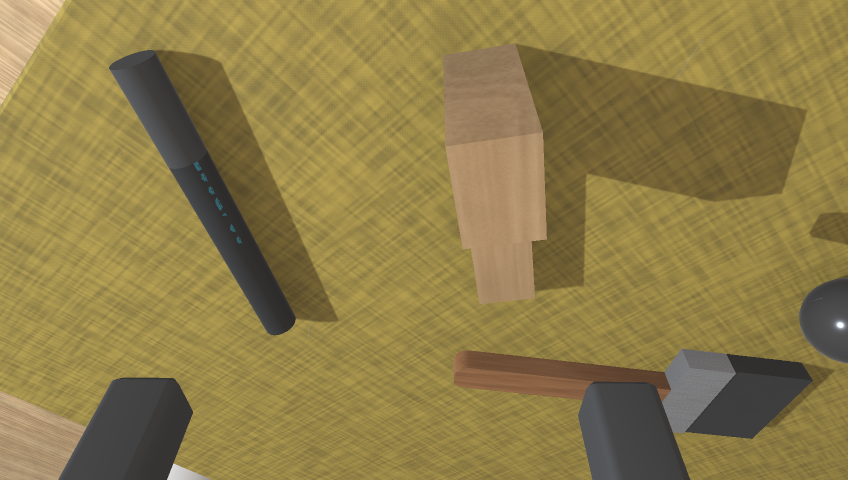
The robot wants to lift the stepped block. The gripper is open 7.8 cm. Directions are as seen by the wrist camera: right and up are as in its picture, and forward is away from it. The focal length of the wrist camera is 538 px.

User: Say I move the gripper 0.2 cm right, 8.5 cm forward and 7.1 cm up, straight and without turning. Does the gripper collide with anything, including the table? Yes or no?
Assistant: Yes

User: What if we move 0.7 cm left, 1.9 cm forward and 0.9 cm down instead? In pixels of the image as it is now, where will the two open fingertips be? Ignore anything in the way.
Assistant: (193, 408) and (526, 411)

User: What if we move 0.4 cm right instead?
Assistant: (210, 392) and (602, 396)
